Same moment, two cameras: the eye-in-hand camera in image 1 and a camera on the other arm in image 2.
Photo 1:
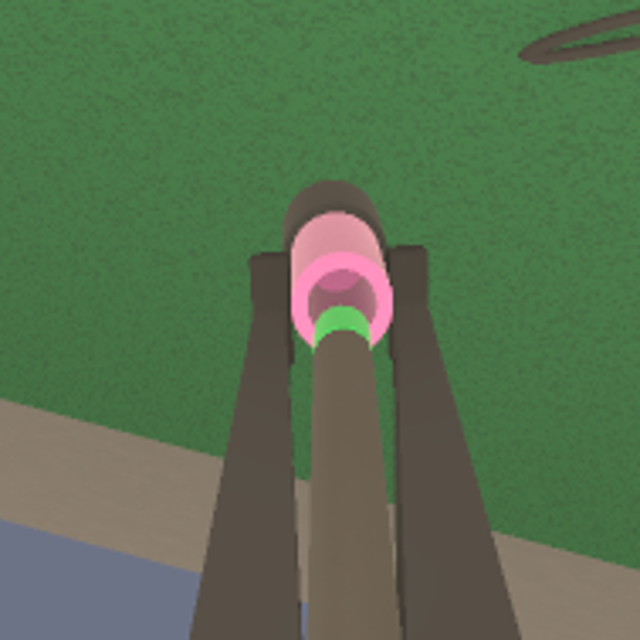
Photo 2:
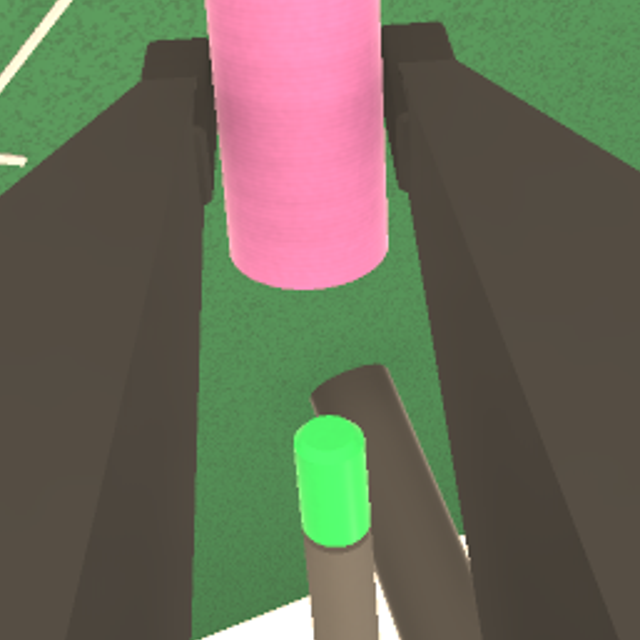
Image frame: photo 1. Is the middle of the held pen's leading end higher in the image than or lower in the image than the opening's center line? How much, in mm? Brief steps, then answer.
Leading end at (342, 332), opening at (342, 305)
Gap along the axis ≈ 25.2 mm
Pushed straight in, it lands at (336, 293)
Its miss has a component of 11.1 px up in the image
Scale that way ≈ 6.59 px/mm
Offset = 11.1 / 6.59 = 1.7 mm
Answer: Higher, 1.7 mm
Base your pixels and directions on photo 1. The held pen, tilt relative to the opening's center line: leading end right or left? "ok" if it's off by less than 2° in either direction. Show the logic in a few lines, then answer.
Leading end at (342, 332)
50 mm back along its center line: (346, 448)
If it were straight, that would be at (356, 438)
The difference has a component of 9.4 px left
At about 9.09 px/mm, that's 9.4 / 9.09 = 1.0 mm
Its tail end leans asin(1.0 / 50) = 1° that way, so its leading end points right
Answer: ok
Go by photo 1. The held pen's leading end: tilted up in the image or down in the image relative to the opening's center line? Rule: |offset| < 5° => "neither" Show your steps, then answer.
Leading end at (342, 332)
50 mm back along its center line: (346, 448)
If it were straight, that would be at (356, 438)
The difference has a component of 11.1 px down in the image
At about 8.86 px/mm, that's 11.1 / 8.86 = 1.3 mm
Its tail end leans asin(1.3 / 50) = 1° that way, so its leading end points up in the image
Answer: neither
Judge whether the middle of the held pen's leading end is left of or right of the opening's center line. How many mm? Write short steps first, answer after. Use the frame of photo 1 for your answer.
Leading end at (342, 332), opening at (342, 305)
Gap along the axis ≈ 25.2 mm
Pushed straight in, it lands at (336, 293)
Its miss has a component of 5.4 px left
Scale that way ≈ 6.48 px/mm
Offset = 5.4 / 6.48 = 0.8 mm
Answer: Left, 0.8 mm
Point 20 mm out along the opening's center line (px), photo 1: (346, 335)
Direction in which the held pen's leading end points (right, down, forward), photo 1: [0.02, -0.47, 0.88]
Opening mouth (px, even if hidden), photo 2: (308, 244)
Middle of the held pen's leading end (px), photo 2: (328, 432)
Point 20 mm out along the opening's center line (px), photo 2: (319, 405)
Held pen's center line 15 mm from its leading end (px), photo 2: (337, 538)
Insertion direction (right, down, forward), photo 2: [-0.08, -0.92, -0.38]
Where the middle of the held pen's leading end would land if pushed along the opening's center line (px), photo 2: (315, 234)
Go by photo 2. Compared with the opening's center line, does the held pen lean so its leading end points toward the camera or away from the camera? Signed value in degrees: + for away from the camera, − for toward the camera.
1
